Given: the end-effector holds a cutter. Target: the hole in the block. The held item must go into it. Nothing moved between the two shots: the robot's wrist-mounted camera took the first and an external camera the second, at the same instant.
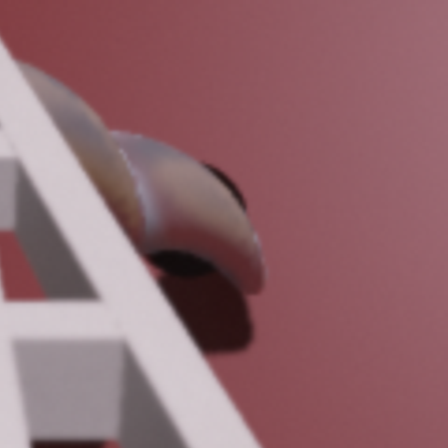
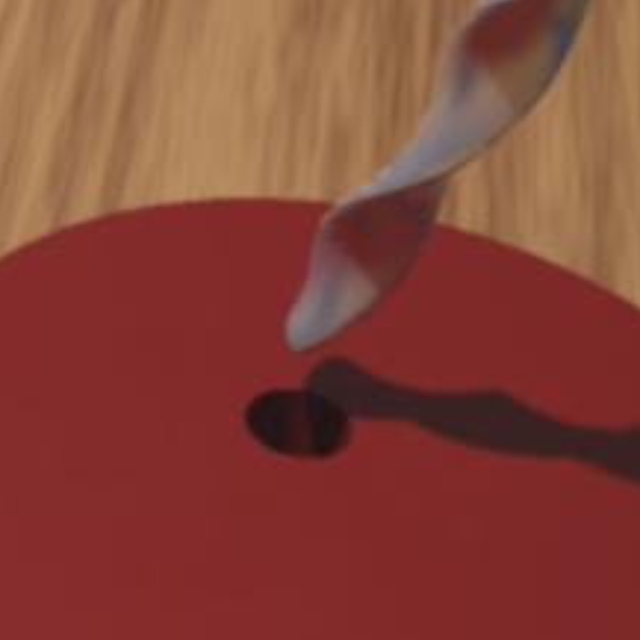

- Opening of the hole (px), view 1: [187, 218]
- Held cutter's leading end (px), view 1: [233, 245]
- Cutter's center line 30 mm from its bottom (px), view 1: [110, 181]
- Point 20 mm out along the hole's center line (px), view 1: [165, 168]
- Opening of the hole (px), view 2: [298, 423]
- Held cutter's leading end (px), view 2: [310, 320]
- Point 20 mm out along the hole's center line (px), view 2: [337, 288]
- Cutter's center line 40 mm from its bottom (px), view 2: [482, 83]
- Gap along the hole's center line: 9.4 mm
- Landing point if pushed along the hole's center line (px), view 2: [293, 382]
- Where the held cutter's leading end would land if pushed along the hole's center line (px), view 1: [241, 266]

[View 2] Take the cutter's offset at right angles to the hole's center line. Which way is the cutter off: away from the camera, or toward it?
away

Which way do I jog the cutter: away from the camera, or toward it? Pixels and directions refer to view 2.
toward

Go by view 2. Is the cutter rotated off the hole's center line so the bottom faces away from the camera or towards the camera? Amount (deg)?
Away, 7.9°

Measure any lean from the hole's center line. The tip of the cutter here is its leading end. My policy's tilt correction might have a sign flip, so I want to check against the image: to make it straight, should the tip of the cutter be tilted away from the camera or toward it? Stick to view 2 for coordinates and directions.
The tip should be tilted toward the camera.

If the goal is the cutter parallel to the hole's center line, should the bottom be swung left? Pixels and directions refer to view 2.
No

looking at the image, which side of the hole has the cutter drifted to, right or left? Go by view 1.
right

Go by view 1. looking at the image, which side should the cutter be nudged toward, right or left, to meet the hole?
left

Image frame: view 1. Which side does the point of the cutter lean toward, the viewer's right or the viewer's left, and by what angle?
The viewer's right, 17.3°

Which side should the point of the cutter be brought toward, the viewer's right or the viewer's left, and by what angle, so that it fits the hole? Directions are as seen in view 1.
The viewer's left, 17.3°
